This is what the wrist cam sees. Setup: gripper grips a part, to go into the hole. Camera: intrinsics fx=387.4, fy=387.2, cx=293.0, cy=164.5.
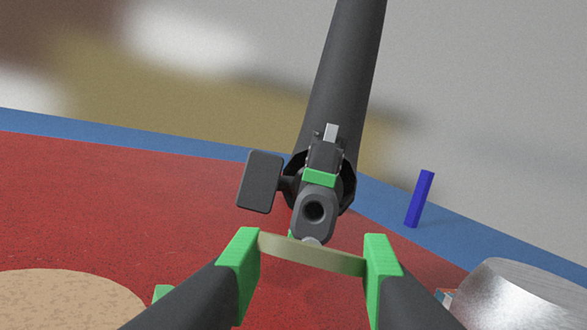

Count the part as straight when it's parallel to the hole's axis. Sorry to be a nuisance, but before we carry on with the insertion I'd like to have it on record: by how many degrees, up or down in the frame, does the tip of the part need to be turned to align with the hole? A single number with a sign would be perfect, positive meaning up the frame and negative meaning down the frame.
+10°

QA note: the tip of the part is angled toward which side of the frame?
Left

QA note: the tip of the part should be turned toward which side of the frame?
Right

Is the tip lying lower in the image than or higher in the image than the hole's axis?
Lower

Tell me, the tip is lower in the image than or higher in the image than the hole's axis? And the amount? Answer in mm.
9.6 mm lower

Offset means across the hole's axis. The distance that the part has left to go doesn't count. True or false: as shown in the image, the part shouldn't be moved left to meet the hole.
True

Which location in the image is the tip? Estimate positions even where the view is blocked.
(309, 247)

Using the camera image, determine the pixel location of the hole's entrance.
(314, 212)

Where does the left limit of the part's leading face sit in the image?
(298, 247)

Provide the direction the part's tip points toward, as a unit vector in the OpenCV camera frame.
[0.02, 0.17, 0.99]

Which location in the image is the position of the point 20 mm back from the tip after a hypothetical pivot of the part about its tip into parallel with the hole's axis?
(306, 262)

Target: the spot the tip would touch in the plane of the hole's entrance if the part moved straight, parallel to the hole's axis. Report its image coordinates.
(311, 235)
